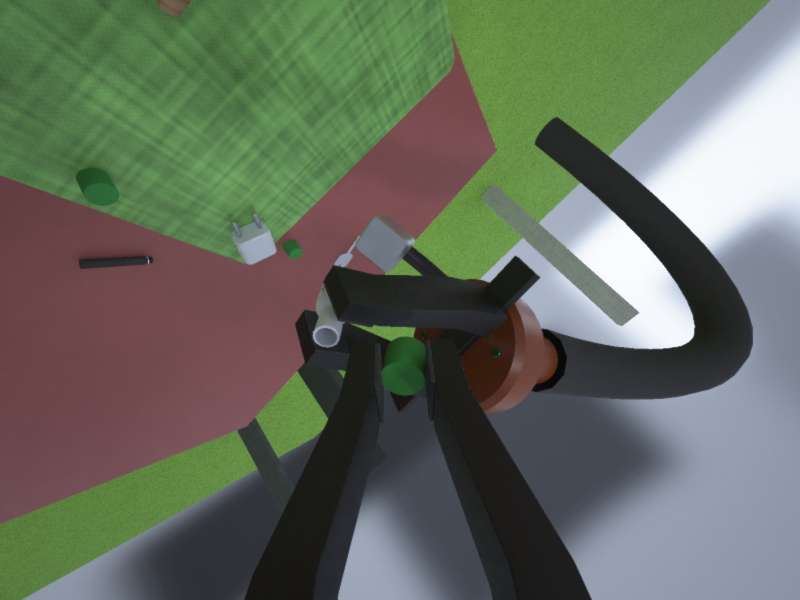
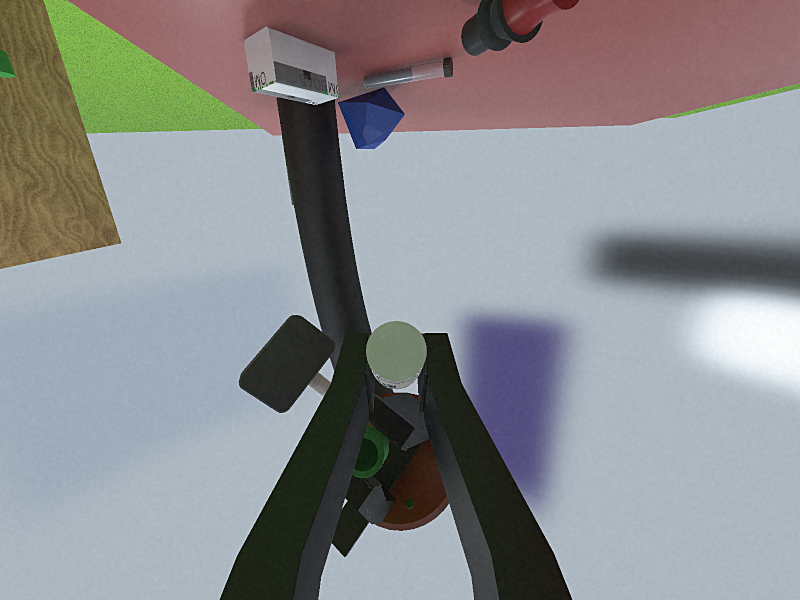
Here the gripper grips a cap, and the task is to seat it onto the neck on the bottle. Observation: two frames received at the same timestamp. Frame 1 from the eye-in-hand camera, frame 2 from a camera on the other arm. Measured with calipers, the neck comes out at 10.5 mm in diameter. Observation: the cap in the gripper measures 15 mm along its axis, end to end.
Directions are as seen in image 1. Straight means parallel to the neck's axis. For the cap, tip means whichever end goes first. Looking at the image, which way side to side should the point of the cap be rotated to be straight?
Left

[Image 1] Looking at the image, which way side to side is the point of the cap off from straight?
Right

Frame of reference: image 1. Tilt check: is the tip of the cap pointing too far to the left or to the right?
right

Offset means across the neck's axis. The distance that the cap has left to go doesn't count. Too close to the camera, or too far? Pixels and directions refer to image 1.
Too far.

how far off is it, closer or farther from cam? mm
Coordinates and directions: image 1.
farther, 3 mm

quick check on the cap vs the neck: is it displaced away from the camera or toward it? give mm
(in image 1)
away from the camera, 3 mm

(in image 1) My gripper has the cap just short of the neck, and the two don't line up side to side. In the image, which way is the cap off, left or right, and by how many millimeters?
Right, 32 mm

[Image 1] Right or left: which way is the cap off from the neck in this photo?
It's off to the right.

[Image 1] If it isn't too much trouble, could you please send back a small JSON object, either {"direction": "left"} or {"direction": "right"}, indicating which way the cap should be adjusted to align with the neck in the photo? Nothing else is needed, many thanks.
{"direction": "left"}
